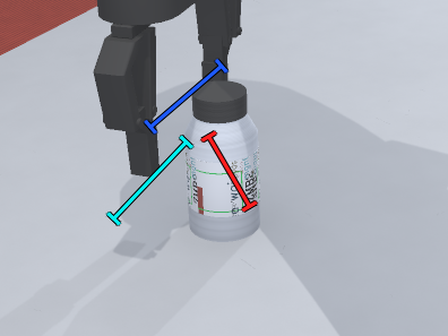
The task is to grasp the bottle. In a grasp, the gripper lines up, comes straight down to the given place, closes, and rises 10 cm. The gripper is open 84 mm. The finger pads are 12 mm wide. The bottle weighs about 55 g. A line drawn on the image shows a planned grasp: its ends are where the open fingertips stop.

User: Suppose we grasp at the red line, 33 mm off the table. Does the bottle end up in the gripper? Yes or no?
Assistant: Yes
